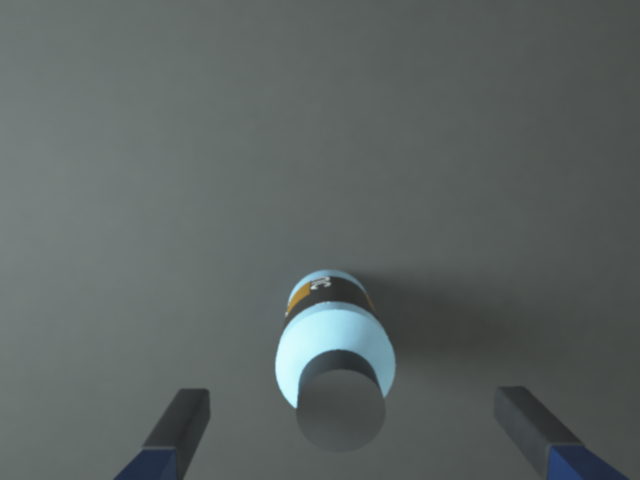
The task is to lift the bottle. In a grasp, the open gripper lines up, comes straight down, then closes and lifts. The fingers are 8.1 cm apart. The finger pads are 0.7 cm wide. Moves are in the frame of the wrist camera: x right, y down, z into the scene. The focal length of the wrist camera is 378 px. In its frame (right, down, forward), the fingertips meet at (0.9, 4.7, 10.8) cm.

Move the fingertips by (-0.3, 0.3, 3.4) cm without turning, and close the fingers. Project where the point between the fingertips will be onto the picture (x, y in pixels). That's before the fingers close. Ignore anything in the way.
(338, 372)

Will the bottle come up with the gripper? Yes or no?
Yes

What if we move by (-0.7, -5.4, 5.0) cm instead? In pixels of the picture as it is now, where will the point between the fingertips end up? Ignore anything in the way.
(325, 221)

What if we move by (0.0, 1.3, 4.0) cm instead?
(343, 391)

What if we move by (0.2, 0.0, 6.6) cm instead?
(344, 341)

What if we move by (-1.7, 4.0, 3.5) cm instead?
(299, 468)

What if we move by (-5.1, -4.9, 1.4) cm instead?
(192, 233)

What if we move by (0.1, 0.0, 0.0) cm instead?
(357, 402)
